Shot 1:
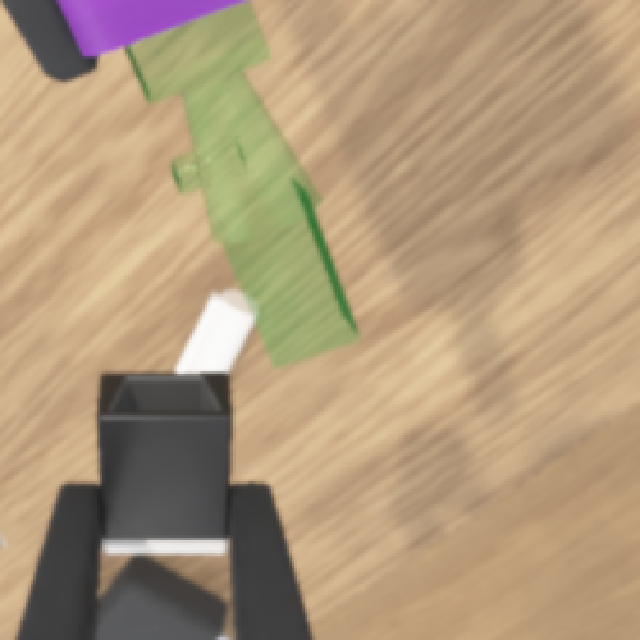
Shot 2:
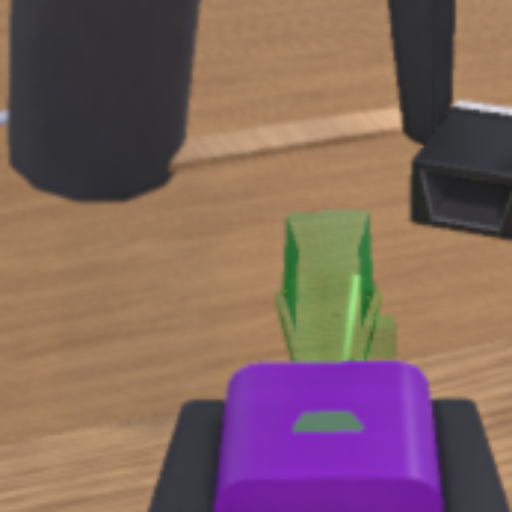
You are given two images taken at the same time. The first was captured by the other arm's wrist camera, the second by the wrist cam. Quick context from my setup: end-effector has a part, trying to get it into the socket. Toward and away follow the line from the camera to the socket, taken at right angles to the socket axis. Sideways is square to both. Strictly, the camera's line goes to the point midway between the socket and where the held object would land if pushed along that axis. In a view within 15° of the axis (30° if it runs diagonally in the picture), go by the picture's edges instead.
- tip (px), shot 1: (315, 343)
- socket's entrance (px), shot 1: (164, 393)
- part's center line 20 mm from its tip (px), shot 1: (265, 214)
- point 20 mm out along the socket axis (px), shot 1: (163, 254)
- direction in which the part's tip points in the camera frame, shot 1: [0.38, 0.78, 0.50]
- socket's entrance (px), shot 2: (466, 201)
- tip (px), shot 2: (328, 229)
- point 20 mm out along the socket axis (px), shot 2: (423, 267)
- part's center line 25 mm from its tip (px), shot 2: (328, 322)
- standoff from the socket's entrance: 3.3 mm
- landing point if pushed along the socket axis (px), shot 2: (336, 219)
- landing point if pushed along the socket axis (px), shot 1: (313, 364)
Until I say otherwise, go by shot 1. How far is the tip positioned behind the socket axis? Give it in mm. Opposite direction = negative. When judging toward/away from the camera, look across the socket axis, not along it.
8.1
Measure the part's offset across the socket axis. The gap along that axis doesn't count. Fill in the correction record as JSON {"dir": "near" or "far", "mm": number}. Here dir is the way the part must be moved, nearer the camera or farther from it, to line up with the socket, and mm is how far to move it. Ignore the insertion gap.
{"dir": "near", "mm": 8.1}
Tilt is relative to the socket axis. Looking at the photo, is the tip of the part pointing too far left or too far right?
It's pointing too far right.
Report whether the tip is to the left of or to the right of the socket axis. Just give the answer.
right
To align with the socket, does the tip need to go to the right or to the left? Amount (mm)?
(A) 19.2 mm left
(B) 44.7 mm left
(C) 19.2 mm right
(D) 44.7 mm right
A
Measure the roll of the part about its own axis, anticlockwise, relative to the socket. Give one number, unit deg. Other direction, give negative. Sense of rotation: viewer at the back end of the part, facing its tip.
0
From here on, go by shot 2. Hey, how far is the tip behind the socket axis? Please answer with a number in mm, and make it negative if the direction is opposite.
15.8
